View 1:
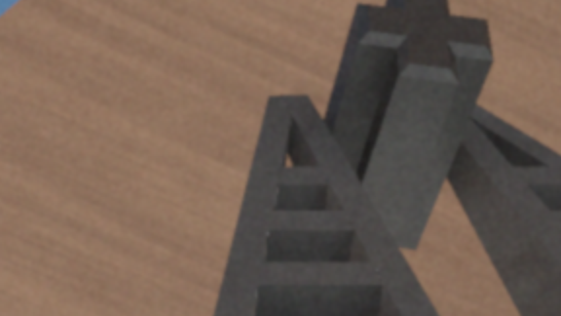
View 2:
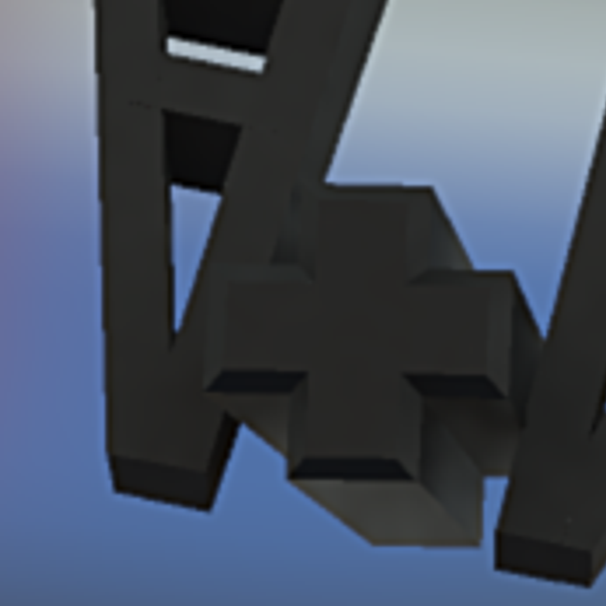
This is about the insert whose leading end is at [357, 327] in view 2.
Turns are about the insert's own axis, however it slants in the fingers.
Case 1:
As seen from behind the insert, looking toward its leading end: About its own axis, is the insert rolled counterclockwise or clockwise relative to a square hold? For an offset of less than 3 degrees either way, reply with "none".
Clockwise
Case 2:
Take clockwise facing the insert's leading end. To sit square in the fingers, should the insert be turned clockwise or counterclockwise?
Clockwise
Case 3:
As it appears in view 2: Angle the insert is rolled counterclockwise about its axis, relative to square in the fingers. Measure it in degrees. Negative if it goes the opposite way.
10
